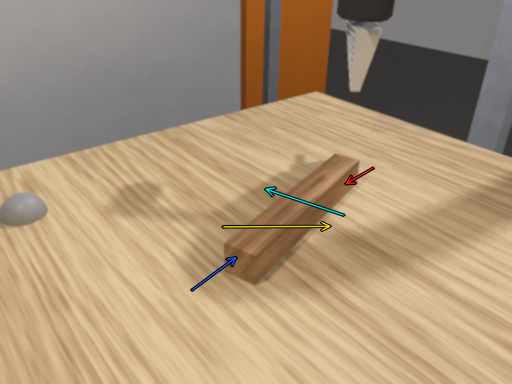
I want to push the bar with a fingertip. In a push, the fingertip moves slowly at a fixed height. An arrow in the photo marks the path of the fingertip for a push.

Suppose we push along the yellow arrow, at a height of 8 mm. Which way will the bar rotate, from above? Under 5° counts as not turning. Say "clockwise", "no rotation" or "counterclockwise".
counterclockwise
